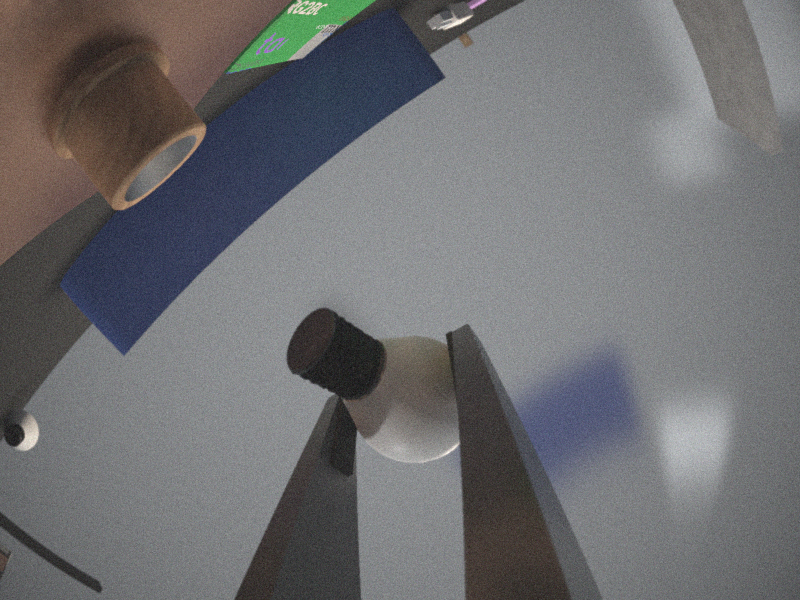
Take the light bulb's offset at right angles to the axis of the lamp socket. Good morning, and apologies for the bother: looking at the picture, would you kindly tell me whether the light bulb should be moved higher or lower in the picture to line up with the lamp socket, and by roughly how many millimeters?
Higher, by 0.7 mm

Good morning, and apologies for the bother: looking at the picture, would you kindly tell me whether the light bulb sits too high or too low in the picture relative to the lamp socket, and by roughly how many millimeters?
Too low, by 0.7 mm

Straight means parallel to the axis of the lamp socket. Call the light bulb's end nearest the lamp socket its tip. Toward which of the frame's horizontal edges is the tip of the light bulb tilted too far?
Toward the bottom edge

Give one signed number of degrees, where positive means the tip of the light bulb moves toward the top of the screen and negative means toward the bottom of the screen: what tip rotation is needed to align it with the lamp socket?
13

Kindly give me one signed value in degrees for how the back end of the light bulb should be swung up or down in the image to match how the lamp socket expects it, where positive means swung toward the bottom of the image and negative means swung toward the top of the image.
+13°

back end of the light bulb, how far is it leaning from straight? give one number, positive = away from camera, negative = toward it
+8°

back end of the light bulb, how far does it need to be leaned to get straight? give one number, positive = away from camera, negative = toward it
-8°
